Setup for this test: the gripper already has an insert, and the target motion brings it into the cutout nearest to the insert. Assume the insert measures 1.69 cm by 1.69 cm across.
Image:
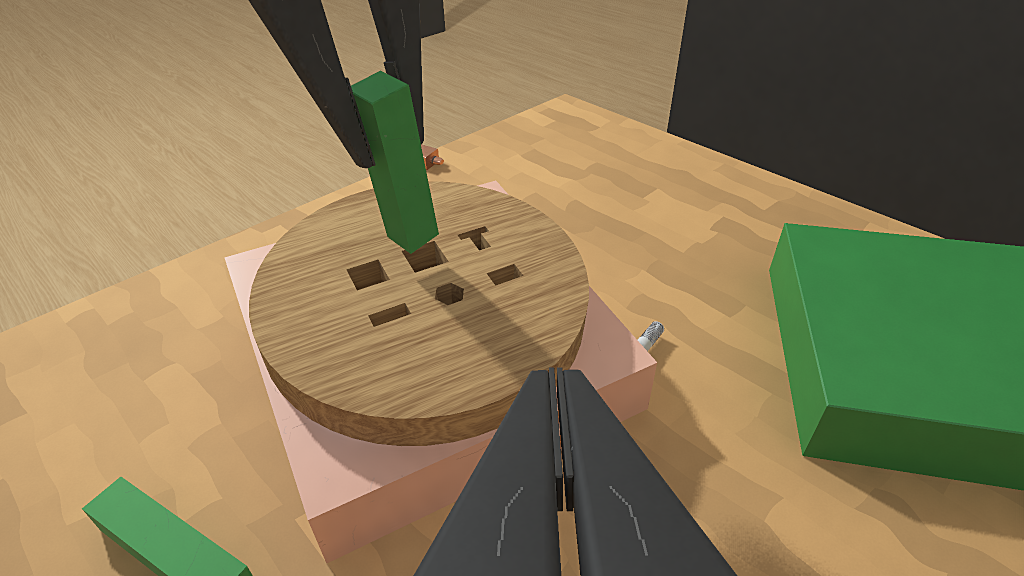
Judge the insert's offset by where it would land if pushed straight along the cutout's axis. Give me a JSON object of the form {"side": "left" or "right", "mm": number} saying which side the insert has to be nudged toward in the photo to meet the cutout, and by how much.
{"side": "right", "mm": 4.4}
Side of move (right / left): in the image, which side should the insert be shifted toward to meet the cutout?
Right
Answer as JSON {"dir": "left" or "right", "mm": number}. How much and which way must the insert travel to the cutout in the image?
{"dir": "right", "mm": 4.4}
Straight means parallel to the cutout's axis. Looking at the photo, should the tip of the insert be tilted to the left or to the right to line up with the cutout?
To the left.
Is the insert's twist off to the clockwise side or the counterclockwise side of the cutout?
counterclockwise
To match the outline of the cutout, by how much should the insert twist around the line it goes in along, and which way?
Clockwise, 17°.
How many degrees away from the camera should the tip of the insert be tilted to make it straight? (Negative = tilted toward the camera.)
-2°
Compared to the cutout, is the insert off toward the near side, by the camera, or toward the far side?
Toward the near side, 1.9 mm.
